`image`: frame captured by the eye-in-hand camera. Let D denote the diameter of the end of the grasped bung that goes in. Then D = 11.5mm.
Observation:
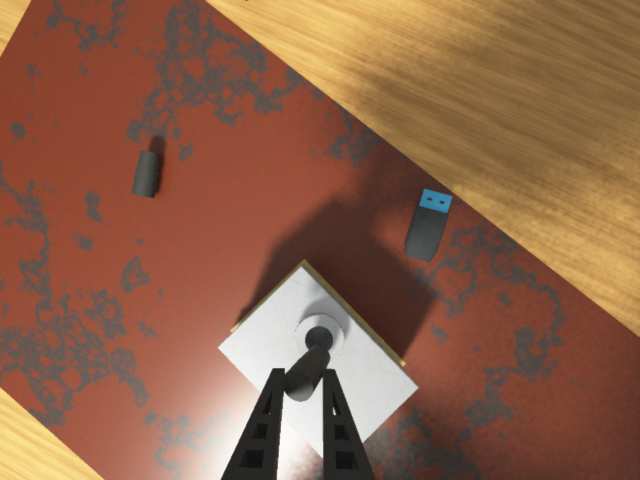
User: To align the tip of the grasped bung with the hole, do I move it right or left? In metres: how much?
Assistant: 0.0002 m left
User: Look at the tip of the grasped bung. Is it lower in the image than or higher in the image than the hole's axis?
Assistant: lower
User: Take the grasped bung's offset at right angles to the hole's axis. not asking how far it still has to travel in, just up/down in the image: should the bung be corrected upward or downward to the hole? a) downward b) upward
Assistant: b
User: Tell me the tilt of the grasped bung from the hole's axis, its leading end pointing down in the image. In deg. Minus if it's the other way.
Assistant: -12
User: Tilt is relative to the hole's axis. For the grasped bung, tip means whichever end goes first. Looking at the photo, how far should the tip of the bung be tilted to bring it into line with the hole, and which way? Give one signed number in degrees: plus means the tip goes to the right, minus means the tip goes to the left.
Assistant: -19°
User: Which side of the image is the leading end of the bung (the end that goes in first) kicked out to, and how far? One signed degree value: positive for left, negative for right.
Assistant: -19°
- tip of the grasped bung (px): (319, 356)
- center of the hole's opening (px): (319, 340)
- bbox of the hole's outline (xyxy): [305, 326, 333, 354]
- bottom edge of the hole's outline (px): (319, 354)
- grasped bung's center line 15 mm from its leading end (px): (306, 373)
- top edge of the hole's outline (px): (319, 326)
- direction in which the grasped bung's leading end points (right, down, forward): [0.34, -0.18, 0.92]
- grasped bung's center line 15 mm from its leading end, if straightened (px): (319, 365)
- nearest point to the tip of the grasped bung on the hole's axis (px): (319, 342)
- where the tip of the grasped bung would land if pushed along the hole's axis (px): (319, 353)
